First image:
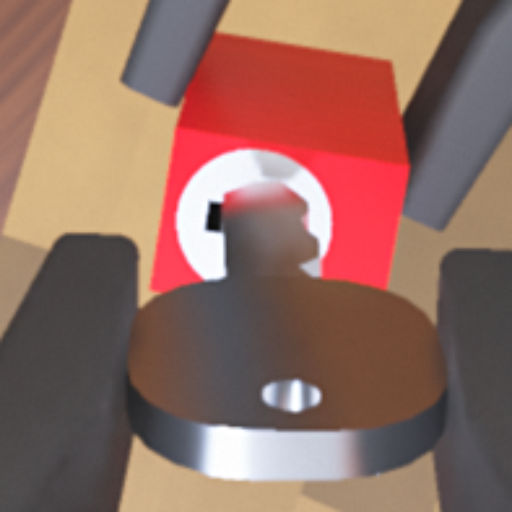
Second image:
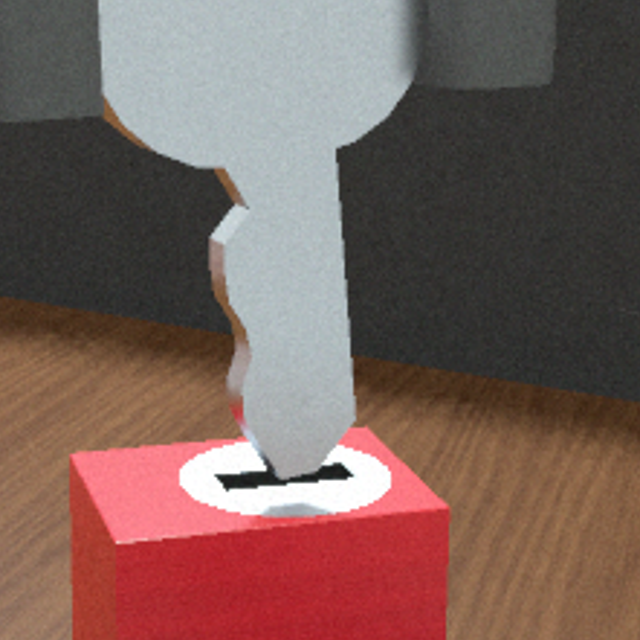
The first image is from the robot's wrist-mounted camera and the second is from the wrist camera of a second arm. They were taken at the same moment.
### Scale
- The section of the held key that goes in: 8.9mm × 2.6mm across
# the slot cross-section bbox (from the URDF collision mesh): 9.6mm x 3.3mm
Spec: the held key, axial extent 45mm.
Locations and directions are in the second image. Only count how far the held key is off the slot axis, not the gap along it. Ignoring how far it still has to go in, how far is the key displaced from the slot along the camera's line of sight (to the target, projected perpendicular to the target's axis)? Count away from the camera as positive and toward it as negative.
-4.0 mm

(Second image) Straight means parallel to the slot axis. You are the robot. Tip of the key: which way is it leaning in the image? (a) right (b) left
a

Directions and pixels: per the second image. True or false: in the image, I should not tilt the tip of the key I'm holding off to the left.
False

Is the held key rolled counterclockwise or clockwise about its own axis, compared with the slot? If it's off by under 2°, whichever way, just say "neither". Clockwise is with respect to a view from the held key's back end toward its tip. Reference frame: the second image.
Counterclockwise

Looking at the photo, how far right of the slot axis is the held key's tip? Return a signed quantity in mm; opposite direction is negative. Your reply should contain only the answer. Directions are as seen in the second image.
0.4

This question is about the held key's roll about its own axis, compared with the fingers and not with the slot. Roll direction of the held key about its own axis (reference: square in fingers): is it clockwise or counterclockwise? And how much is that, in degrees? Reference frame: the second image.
0°

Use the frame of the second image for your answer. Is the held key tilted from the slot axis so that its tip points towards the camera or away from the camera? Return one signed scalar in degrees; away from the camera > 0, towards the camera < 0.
-1
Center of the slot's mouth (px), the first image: [254, 223]
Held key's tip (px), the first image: [267, 193]
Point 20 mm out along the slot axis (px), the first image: [243, 309]
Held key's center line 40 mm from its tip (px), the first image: [290, 417]
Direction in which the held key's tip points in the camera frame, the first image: [-0.04, -0.19, 0.98]
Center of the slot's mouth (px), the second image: [285, 477]
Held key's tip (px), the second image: [291, 469]
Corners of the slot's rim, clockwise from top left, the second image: [213, 475], [342, 462], [357, 478], [225, 492]
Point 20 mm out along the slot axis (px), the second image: [288, 196]
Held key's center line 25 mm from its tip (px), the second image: [260, 102]
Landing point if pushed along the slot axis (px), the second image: [291, 498]
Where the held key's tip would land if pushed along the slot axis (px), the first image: [268, 186]

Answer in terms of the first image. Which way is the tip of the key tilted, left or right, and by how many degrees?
Left, 5 degrees

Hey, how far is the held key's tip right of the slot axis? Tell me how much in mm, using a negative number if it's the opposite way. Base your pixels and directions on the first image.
1.0

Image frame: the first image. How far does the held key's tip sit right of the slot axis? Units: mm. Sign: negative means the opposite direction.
1.0
